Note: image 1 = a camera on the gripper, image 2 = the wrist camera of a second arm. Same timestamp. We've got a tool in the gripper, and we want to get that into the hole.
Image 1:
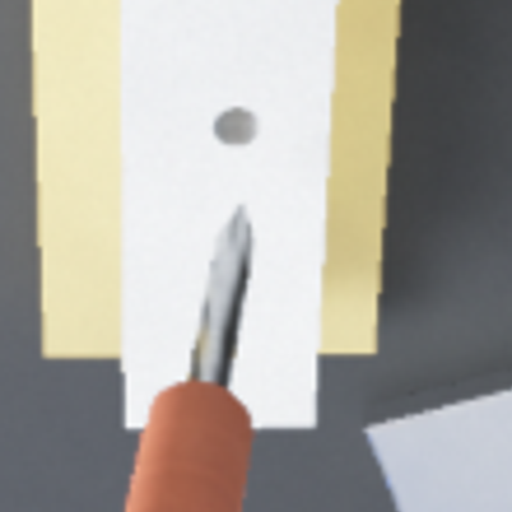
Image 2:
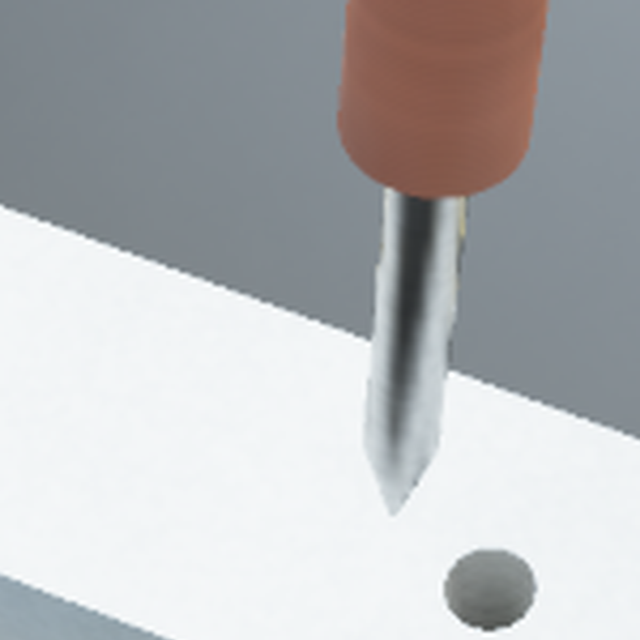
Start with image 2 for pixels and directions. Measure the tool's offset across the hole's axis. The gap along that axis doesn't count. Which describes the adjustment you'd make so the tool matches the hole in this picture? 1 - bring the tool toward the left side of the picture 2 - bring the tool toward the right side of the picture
2
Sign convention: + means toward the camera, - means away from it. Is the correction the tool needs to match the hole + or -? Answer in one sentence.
The correction is +.
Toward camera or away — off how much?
2 mm away from the camera.
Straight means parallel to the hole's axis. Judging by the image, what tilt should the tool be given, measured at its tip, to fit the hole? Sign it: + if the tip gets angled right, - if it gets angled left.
7°
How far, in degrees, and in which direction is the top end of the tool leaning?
7° to the right
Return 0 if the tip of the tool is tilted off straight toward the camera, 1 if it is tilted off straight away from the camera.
0
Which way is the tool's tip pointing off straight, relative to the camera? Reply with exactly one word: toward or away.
toward
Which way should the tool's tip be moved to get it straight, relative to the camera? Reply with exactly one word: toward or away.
away
